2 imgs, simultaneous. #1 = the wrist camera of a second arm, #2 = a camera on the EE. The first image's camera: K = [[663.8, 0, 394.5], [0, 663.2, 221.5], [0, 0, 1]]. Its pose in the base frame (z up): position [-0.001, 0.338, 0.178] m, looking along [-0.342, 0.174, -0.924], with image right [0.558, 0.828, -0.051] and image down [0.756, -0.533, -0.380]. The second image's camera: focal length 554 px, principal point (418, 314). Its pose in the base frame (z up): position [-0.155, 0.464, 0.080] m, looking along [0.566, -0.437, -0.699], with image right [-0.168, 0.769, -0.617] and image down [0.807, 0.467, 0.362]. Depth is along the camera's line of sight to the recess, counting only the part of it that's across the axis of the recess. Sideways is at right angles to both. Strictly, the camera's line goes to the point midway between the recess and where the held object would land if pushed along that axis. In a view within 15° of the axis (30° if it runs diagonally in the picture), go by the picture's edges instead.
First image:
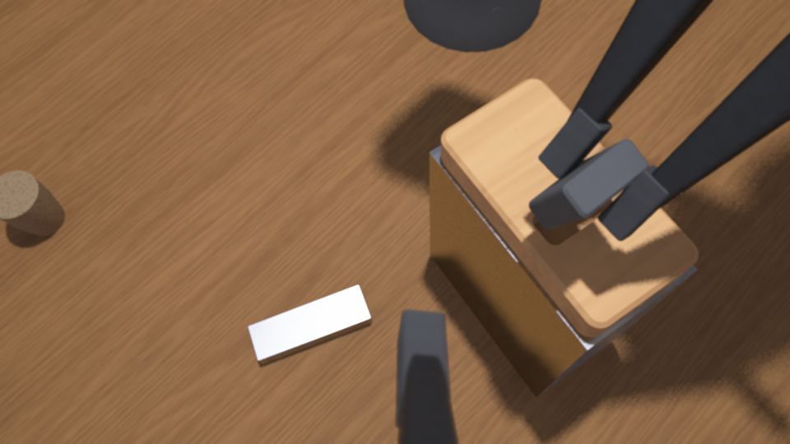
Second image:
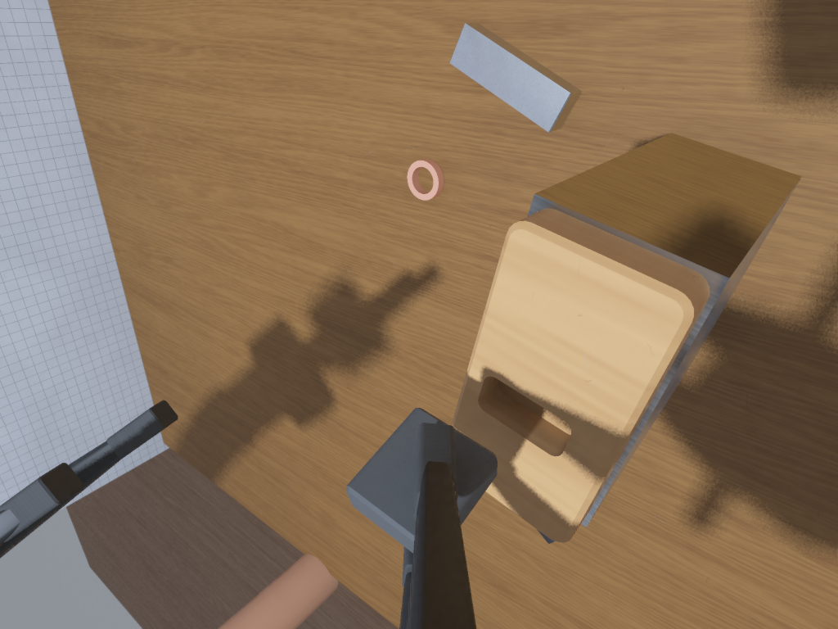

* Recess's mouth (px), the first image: (572, 212)
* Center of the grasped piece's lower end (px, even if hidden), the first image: (565, 195)
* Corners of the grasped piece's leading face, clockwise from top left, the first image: (528, 205), (584, 162), (601, 185), (546, 228)
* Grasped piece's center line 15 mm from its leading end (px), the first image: (586, 186)
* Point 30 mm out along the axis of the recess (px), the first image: (592, 173)
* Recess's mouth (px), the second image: (522, 415)
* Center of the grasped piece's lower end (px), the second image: (456, 438)
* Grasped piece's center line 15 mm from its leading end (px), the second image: (421, 483)
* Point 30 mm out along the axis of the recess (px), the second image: (462, 475)
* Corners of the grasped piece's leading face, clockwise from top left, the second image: (419, 406), (496, 454), (495, 472), (421, 424)
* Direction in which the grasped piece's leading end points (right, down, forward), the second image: [0.61, -0.61, 0.49]
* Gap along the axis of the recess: 22.1 mm
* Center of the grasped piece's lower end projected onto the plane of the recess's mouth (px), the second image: (500, 398)
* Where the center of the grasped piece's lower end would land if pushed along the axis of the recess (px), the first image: (553, 221)

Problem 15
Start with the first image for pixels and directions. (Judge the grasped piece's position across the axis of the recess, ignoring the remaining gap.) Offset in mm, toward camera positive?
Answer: 6.2 mm

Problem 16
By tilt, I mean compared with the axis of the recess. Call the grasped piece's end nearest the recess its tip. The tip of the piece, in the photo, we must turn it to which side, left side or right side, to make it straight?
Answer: right

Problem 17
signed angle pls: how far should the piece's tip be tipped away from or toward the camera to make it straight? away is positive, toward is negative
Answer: -7°

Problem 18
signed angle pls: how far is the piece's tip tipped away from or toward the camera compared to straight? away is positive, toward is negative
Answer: +7°

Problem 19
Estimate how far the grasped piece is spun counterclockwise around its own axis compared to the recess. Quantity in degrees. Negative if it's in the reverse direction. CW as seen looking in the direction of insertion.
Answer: 4

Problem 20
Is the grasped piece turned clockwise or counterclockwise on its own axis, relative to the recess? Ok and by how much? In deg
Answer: 4 degrees counterclockwise
